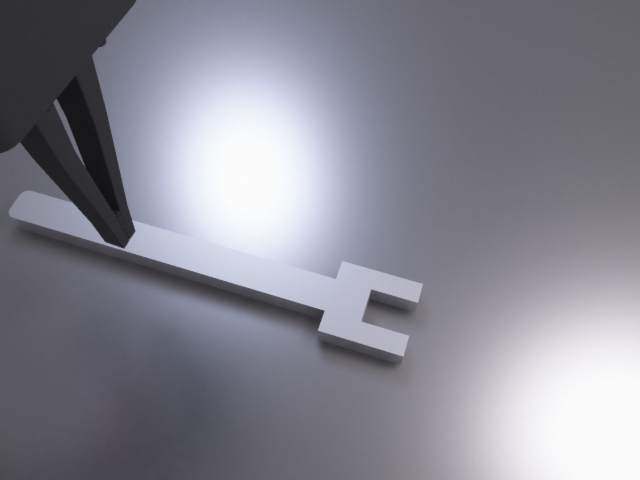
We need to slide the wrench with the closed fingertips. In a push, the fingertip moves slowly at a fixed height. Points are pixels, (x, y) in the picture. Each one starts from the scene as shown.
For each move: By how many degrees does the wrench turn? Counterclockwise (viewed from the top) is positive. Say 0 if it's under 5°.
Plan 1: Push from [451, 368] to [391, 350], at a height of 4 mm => 0
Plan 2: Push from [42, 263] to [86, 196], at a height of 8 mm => -13
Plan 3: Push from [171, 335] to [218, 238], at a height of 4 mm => -17
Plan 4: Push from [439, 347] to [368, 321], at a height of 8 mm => 0
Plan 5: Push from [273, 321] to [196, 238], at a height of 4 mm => 0
